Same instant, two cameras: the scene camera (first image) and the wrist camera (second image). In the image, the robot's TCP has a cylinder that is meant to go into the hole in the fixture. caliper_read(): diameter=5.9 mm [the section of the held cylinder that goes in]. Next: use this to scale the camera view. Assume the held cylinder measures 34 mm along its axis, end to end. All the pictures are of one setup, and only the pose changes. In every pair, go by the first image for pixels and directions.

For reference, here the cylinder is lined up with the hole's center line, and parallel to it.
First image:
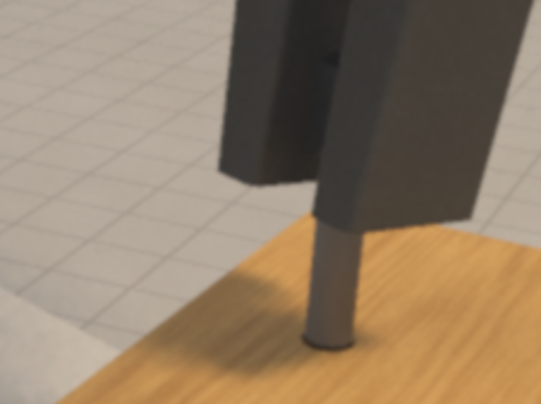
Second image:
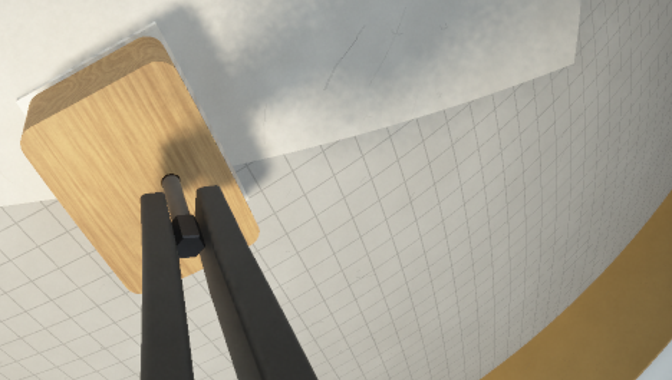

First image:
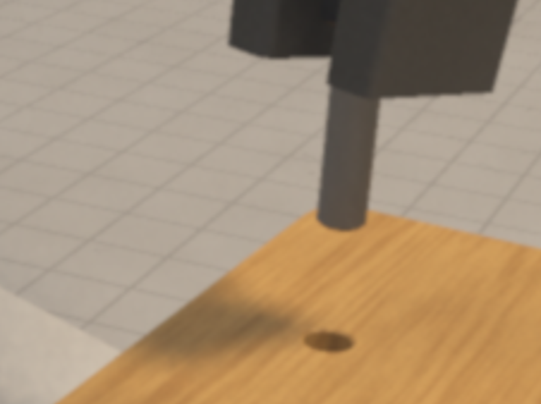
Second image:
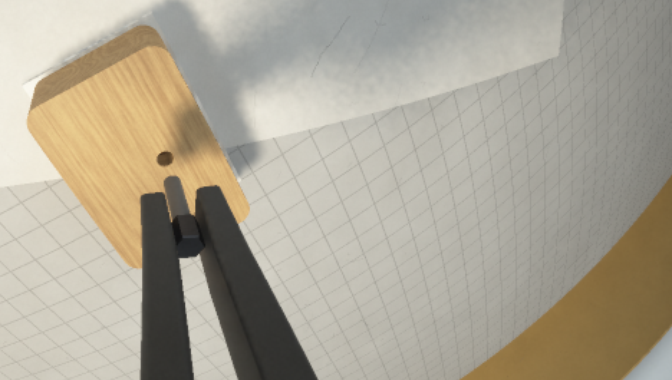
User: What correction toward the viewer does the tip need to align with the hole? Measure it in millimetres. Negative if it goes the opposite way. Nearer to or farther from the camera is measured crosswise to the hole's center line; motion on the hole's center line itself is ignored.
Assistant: 0.1
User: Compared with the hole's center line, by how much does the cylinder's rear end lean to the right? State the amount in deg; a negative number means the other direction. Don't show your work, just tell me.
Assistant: 0

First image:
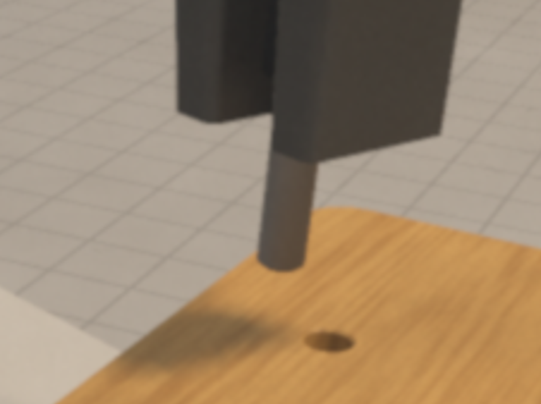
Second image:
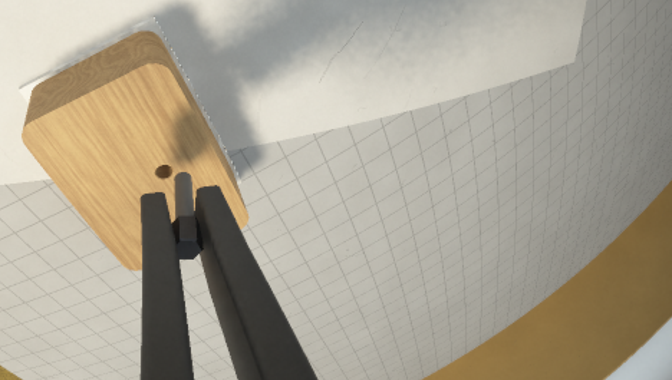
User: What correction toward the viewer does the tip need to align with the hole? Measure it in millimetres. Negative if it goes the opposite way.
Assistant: 1.0
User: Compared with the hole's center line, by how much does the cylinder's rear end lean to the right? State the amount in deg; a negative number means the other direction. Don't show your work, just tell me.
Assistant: 2

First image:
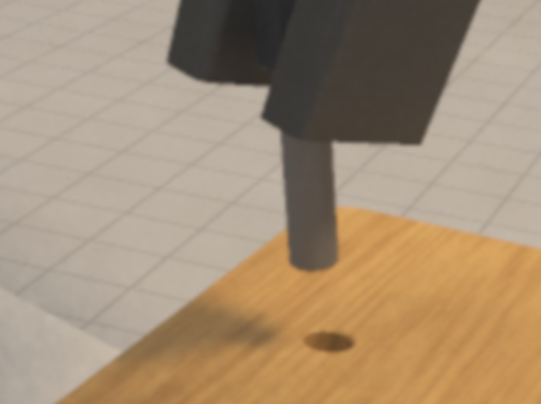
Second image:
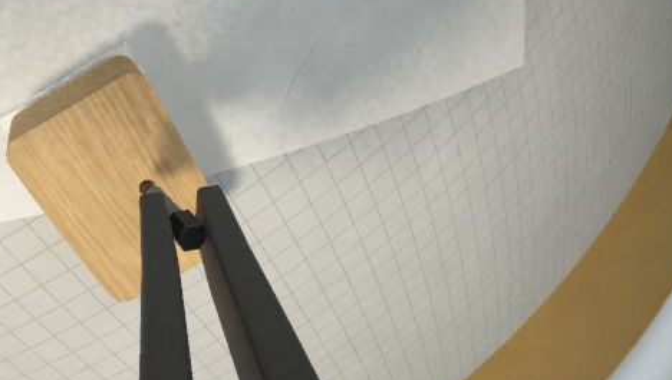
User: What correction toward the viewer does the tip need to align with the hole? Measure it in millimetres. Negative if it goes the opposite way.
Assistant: -2.2
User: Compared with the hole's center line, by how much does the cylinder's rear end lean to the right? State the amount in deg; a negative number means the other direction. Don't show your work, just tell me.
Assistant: -8
